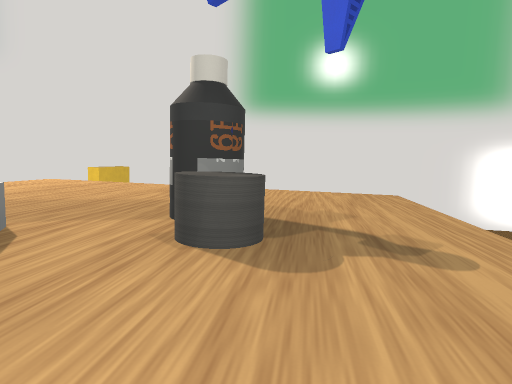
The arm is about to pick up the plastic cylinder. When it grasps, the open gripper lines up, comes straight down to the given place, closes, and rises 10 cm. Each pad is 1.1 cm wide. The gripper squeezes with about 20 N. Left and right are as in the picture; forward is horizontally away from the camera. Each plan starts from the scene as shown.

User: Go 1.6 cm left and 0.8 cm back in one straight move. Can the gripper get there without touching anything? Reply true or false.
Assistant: true

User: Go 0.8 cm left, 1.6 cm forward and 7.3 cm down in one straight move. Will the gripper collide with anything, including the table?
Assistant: No.

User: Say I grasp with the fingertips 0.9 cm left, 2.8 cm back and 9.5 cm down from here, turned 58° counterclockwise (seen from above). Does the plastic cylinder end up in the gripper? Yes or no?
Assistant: No

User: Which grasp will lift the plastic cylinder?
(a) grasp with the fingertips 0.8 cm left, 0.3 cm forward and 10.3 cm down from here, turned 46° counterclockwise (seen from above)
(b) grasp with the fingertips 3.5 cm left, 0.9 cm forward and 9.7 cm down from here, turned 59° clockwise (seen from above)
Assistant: (b)

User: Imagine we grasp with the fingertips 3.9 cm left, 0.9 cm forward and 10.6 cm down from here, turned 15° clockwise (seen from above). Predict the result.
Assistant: It's held firmly, and lifts cleanly.

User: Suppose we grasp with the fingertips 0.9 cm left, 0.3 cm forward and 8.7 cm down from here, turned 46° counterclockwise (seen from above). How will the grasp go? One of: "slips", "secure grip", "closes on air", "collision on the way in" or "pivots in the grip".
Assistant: slips

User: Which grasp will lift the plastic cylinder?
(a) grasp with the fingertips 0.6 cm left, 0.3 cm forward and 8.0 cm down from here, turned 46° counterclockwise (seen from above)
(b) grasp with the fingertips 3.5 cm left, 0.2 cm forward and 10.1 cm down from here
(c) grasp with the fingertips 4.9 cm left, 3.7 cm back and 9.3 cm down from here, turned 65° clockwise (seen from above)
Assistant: (b)
